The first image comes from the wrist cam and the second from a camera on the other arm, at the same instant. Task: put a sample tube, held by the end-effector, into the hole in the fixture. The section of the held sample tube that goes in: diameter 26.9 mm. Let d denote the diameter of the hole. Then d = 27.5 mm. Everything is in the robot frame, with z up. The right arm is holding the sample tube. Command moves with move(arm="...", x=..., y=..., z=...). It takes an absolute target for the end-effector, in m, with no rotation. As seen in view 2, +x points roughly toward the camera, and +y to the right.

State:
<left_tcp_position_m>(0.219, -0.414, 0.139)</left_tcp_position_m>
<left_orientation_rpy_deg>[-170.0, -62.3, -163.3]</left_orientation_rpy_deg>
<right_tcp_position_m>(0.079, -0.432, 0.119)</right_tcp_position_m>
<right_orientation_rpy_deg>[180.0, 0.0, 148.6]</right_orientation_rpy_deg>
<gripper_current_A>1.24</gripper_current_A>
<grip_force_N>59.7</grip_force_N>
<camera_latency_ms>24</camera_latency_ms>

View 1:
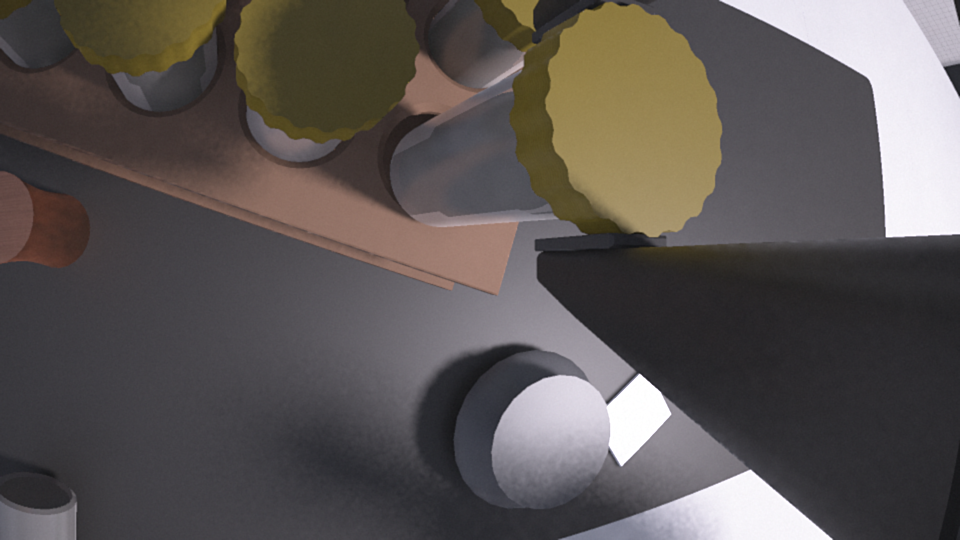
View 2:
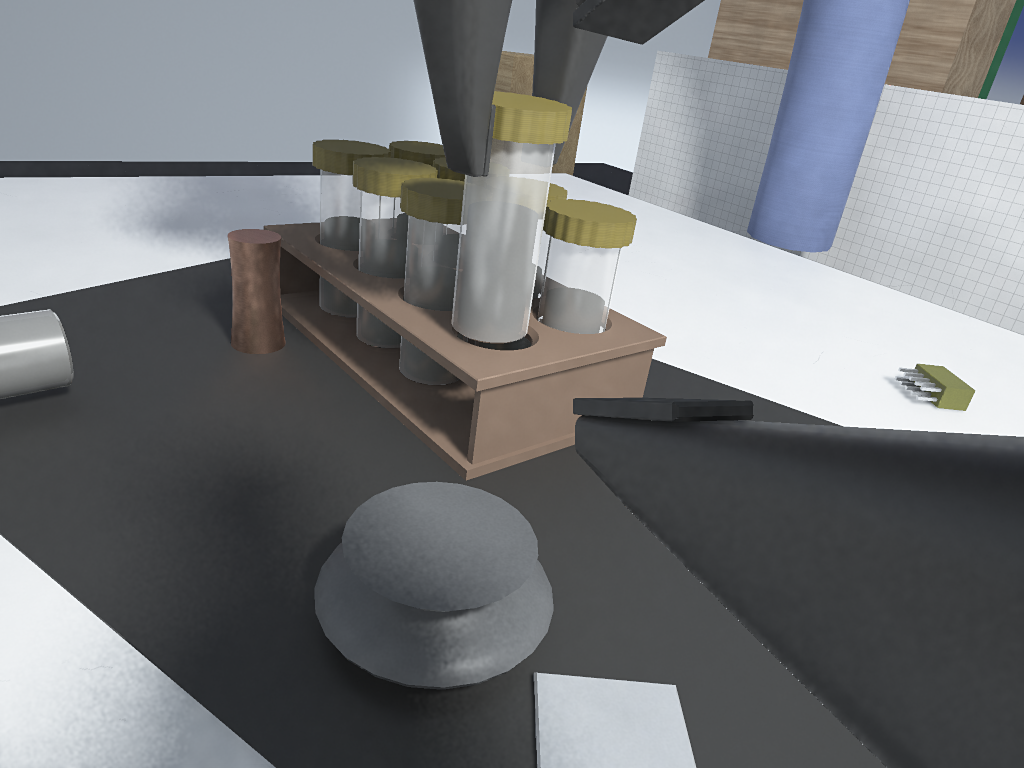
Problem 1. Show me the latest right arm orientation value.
[180.0, 0.0, 148.6]
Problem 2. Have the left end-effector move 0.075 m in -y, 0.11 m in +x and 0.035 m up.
move(arm="left", x=0.329, y=-0.489, z=0.174)
